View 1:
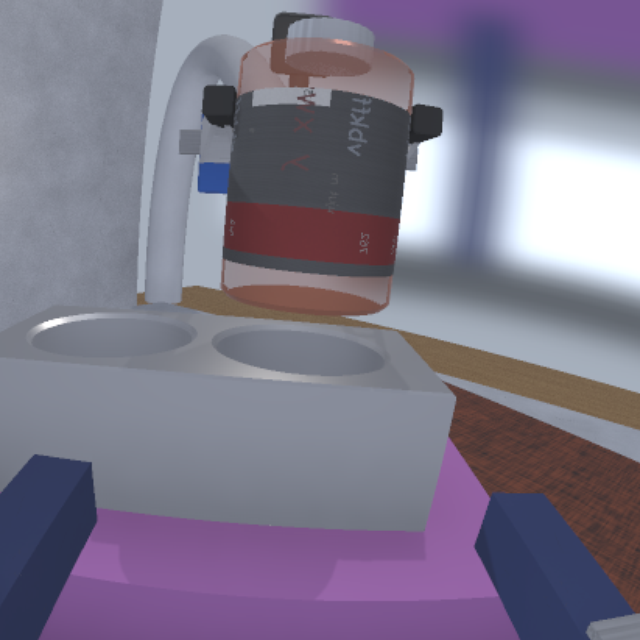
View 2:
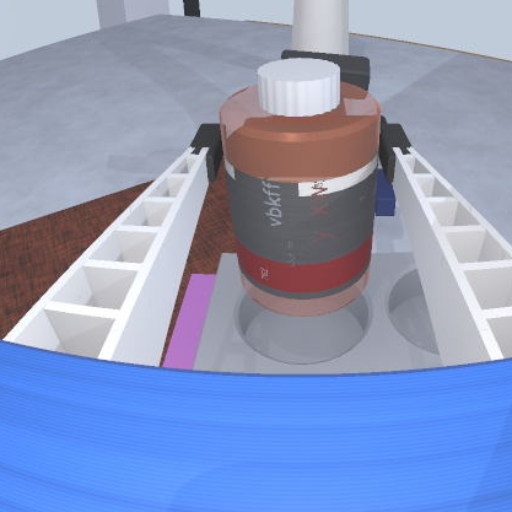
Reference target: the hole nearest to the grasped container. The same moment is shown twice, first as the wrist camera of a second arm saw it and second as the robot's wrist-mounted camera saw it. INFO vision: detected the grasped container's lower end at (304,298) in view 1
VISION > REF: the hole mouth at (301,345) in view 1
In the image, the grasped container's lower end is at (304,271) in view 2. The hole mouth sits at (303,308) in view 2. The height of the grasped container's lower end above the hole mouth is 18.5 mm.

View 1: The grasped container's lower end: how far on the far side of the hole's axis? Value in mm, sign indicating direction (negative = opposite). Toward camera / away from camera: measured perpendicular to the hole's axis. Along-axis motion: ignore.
-6
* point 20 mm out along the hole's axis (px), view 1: (307,291)
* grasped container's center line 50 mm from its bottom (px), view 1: (319,152)
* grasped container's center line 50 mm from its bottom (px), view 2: (301,176)
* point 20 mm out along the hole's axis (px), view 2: (302,278)
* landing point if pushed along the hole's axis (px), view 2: (305,299)
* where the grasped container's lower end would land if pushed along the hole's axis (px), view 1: (299,349)
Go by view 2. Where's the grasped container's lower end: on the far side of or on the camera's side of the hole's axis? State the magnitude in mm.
far side, 6 mm
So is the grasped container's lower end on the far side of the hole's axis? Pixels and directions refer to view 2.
yes
